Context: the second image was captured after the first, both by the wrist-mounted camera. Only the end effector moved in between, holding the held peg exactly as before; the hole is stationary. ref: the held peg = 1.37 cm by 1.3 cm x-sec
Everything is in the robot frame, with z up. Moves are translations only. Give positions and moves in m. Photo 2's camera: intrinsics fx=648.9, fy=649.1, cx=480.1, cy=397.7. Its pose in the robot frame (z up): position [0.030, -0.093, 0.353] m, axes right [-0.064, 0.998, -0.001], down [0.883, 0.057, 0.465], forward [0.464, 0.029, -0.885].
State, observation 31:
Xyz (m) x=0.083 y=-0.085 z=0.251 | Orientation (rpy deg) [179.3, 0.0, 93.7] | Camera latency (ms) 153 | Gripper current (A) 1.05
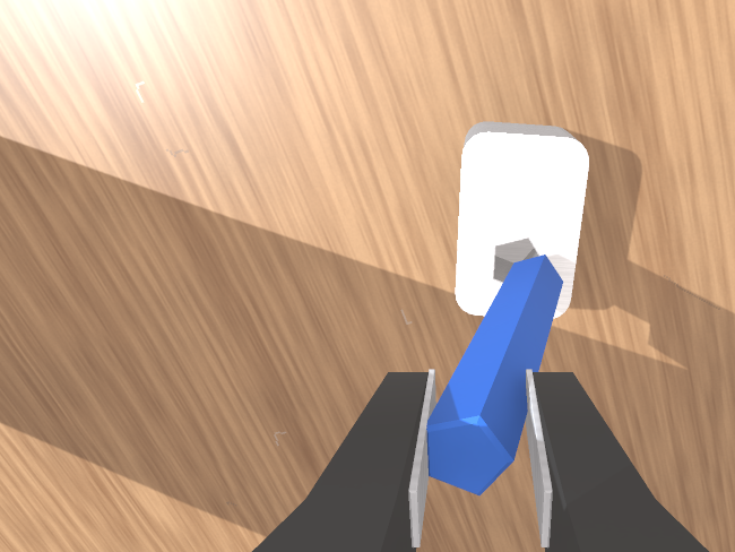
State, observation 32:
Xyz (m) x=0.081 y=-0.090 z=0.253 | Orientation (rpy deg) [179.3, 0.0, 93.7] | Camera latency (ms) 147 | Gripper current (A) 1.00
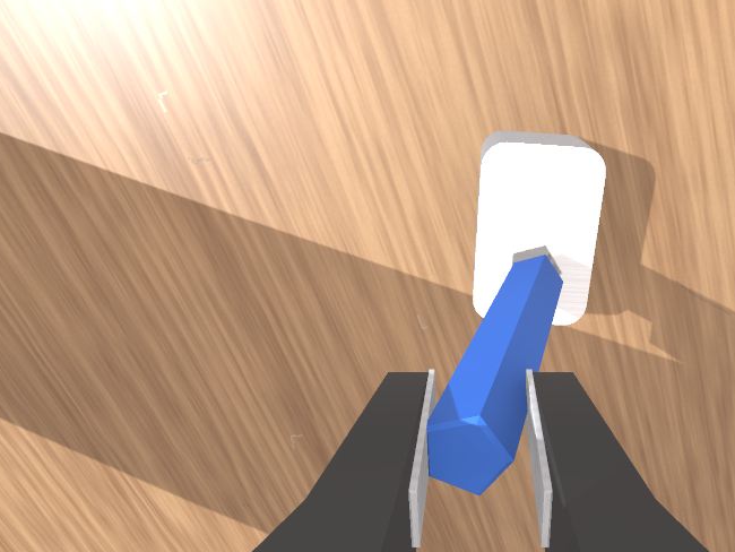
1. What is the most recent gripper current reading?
1.00 A

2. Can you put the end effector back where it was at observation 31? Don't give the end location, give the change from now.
x=0.002 y=0.005 z=-0.002

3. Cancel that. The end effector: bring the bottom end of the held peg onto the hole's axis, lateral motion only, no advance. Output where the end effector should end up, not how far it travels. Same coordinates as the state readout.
x=0.081 y=-0.090 z=0.253
